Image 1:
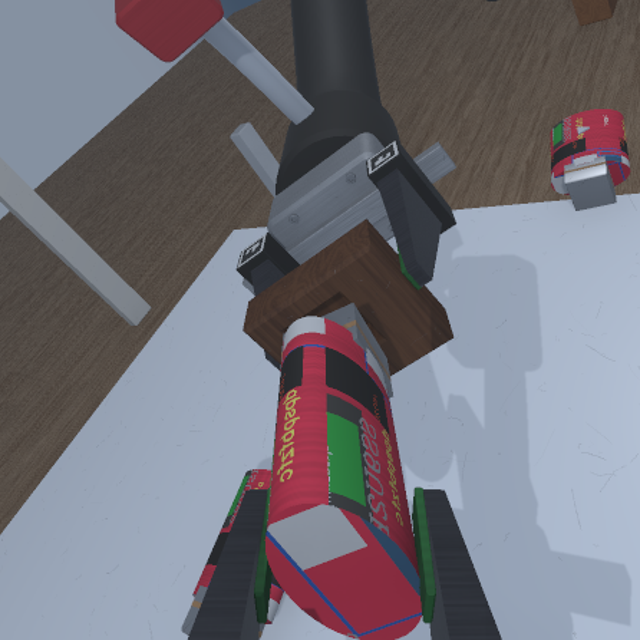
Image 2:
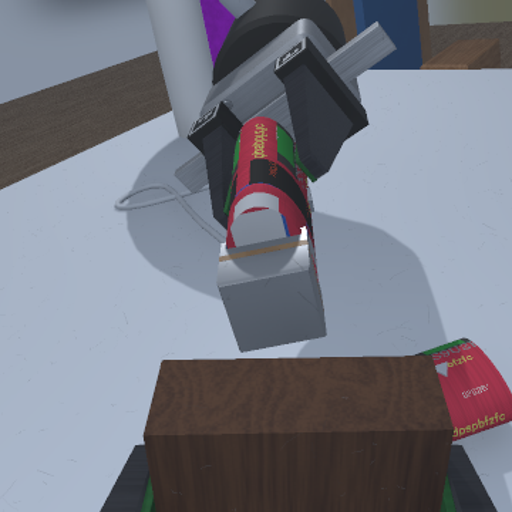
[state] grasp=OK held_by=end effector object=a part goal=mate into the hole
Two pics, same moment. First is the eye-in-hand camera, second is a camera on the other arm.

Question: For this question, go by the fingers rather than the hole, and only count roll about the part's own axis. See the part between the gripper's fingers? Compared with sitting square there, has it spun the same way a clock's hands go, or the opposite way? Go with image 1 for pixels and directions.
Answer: It has spun the opposite way to a clock's hands, by 27°.

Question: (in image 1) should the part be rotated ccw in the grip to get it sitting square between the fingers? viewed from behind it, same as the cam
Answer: no

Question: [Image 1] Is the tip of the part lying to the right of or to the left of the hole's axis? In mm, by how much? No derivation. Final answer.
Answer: 0.6 mm right

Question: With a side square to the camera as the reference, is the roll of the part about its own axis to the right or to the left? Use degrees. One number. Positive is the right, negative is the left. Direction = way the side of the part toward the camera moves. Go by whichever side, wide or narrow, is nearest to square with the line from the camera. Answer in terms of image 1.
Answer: -24

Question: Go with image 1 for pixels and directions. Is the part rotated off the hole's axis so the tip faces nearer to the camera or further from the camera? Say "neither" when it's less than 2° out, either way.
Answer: neither

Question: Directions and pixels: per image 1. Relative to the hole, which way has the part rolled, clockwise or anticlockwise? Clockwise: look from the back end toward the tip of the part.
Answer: clockwise

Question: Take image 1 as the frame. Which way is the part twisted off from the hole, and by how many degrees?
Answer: Clockwise, 12°

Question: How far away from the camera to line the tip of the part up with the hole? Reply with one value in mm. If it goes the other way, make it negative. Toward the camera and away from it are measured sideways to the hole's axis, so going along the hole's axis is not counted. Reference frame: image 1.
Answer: +15.2

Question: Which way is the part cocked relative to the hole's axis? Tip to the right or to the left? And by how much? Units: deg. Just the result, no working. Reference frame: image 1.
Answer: 1° left

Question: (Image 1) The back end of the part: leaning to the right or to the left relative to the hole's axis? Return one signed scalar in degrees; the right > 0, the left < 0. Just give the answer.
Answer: +1
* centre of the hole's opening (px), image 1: (333, 336)
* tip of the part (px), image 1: (335, 344)
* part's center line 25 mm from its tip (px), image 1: (339, 404)
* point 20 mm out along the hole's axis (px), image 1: (334, 376)
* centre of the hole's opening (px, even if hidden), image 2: (315, 422)
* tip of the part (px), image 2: (273, 312)
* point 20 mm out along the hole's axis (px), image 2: (311, 354)
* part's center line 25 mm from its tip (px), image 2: (272, 252)
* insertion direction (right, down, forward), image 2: [0.02, 0.43, -0.90]
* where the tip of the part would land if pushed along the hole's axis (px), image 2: (271, 386)
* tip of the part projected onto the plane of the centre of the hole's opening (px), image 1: (334, 300)
